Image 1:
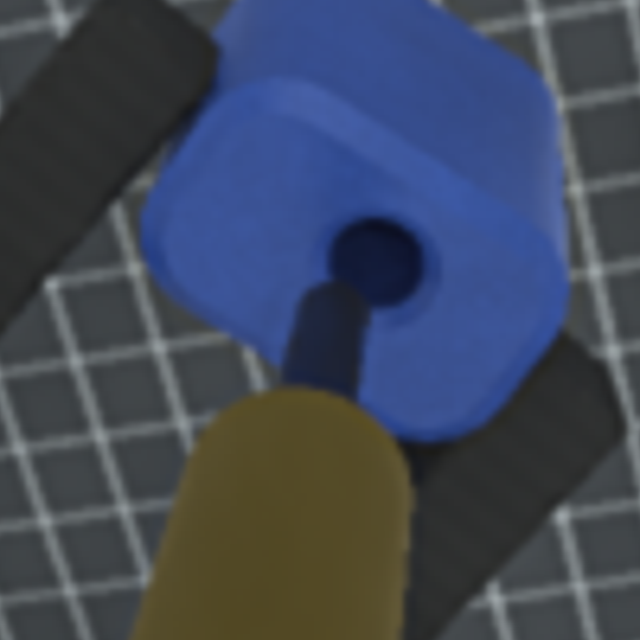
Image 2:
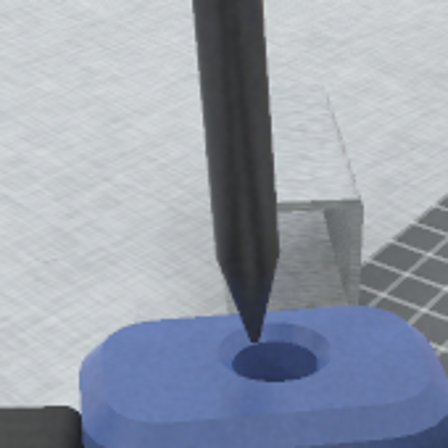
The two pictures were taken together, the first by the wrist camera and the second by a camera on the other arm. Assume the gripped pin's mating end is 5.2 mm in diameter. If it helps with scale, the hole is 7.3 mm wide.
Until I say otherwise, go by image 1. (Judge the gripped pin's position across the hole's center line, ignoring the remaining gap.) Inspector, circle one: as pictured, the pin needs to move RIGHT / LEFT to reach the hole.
Right
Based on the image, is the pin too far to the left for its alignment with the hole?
Yes
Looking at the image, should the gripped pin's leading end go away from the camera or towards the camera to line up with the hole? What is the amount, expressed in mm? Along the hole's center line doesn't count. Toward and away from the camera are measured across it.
towards, 0.6 mm
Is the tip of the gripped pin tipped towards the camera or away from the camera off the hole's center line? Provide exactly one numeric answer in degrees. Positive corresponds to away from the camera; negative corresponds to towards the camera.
5
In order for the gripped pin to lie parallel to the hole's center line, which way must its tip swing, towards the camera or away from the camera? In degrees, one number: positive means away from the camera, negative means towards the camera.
-5
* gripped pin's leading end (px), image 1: (339, 284)
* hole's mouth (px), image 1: (375, 270)
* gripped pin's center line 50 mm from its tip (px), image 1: (283, 563)
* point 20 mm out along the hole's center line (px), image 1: (360, 386)
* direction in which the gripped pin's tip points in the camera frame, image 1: [-0.01, -0.21, 0.98]
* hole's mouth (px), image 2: (275, 351)
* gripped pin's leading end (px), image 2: (254, 340)
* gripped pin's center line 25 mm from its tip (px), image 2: (230, 39)
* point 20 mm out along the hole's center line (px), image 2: (274, 128)
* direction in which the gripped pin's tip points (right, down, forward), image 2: [0.06, 0.88, 0.46]
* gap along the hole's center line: 2.1 mm
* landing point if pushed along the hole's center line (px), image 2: (255, 362)
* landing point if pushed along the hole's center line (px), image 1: (341, 272)
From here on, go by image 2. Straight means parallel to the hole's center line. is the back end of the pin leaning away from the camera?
yes
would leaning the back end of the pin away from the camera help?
no
